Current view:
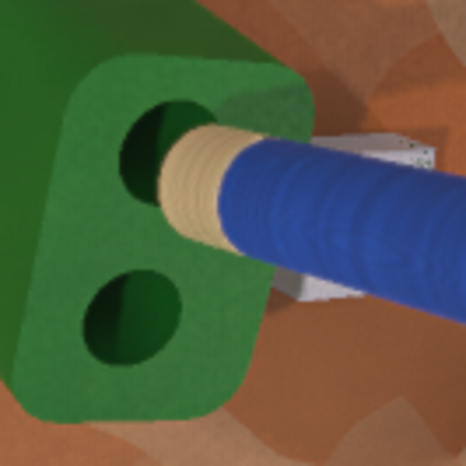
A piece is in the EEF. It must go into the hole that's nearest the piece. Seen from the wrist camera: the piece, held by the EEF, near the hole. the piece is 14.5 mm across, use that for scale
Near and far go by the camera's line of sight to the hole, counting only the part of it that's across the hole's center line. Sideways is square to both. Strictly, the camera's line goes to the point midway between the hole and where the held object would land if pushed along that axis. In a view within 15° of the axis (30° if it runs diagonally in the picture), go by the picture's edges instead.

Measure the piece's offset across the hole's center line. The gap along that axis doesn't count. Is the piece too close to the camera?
Yes.
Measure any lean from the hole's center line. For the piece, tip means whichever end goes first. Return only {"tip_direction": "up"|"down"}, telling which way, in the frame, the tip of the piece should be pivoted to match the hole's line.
{"tip_direction": "up"}
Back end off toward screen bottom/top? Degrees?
Toward screen top, 14.5°
